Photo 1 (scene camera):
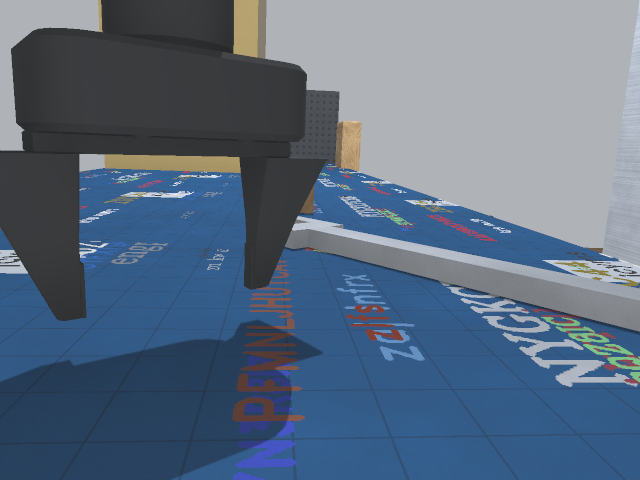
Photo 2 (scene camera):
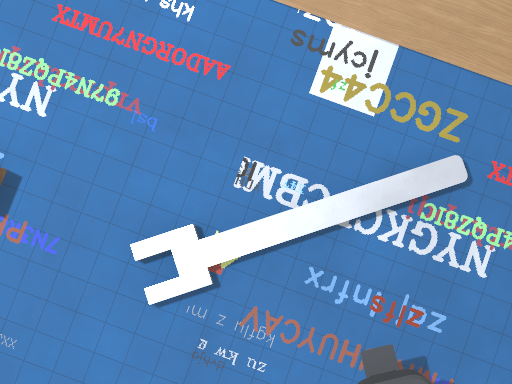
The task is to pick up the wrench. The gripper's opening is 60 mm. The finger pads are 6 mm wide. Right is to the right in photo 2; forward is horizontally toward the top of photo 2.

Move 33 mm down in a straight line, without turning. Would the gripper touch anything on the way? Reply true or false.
true
